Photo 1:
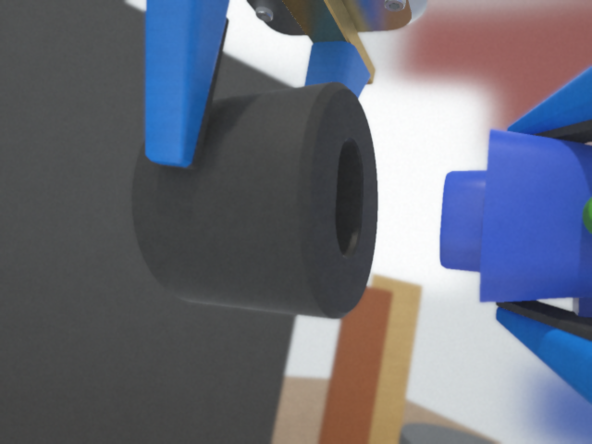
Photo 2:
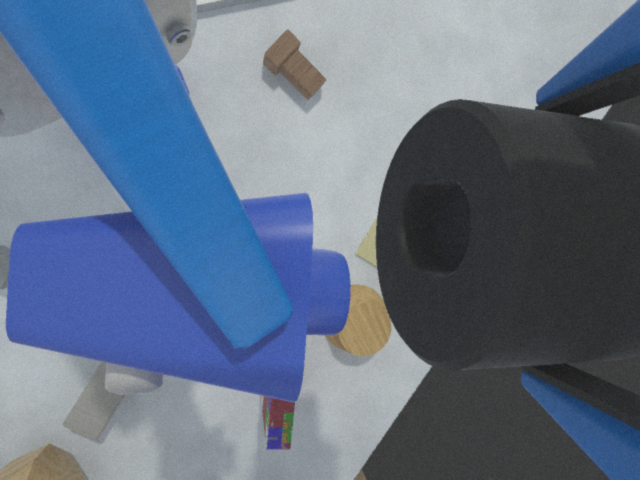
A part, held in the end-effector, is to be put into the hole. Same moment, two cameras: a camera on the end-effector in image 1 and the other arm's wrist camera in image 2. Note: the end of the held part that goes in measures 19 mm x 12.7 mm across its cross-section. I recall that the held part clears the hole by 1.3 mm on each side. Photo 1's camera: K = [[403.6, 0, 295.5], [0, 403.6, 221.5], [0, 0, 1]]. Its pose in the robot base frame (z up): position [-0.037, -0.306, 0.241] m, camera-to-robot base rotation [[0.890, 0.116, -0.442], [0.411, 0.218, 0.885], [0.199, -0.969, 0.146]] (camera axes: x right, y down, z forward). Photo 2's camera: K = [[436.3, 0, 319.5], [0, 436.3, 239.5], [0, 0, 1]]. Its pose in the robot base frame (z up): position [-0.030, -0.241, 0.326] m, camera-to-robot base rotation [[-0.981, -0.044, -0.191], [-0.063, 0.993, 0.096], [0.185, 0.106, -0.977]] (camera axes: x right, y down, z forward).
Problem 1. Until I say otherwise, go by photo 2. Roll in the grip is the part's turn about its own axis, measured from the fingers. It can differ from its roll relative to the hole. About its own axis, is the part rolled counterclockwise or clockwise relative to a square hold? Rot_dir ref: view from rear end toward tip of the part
Clockwise

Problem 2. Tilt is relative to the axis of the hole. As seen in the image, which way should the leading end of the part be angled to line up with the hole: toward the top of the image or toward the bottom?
top

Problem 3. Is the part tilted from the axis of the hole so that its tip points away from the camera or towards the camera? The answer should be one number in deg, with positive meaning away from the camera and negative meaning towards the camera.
-2.4

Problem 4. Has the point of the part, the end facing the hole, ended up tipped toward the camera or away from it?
Toward the camera

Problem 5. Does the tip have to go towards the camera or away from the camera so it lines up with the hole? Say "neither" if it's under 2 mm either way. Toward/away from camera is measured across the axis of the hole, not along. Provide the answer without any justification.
Towards

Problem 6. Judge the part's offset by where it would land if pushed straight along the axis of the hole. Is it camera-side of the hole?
No.

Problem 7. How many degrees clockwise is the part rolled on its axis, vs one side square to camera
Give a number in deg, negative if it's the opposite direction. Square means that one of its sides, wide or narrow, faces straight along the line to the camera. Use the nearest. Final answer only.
7.3
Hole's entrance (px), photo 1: [351, 198]
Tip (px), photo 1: [444, 219]
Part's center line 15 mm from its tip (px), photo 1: [535, 223]
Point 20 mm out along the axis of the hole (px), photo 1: [468, 197]
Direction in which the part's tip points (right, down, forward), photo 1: [-0.89, -0.05, 0.46]
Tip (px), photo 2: [332, 290]
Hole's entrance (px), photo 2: [428, 227]
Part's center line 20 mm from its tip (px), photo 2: [203, 285]
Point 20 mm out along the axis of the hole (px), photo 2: [312, 221]
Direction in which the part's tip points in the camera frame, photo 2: [0.97, 0.06, 0.25]
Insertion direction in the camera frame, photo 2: [0.96, 0.03, 0.29]
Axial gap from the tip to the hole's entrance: 15.5 mm
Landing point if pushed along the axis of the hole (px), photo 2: [418, 289]
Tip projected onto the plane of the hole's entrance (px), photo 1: [365, 218]

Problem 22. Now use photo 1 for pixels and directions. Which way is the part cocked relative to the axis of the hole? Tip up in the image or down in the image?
Up

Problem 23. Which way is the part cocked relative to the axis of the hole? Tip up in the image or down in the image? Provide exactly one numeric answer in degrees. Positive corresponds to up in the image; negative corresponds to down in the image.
2.2
